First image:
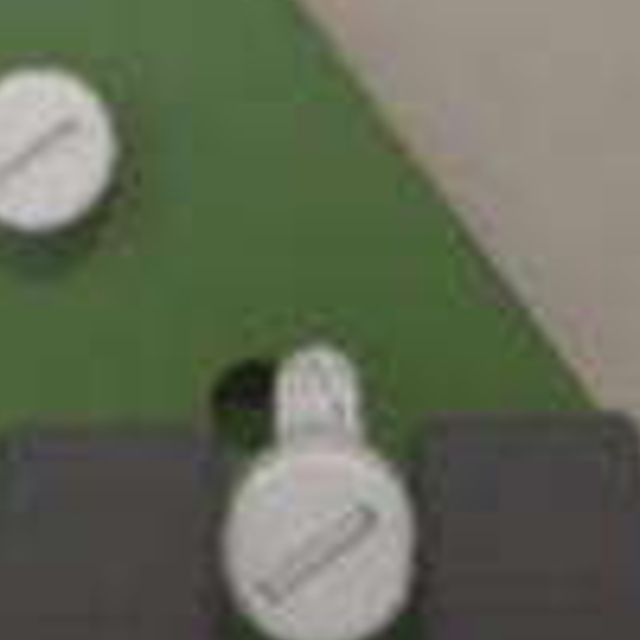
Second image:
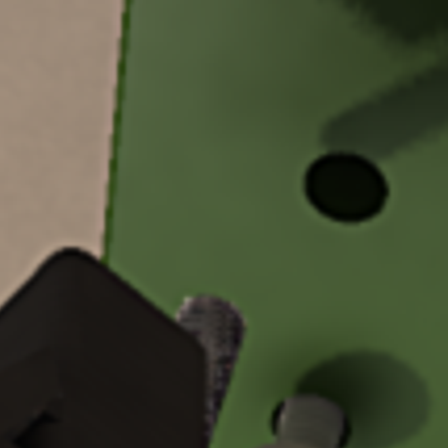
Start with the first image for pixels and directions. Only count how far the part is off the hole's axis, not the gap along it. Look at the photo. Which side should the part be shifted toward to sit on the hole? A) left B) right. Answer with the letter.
A
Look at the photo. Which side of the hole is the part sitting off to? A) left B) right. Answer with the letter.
B
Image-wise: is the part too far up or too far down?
Too far up
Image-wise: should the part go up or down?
Down
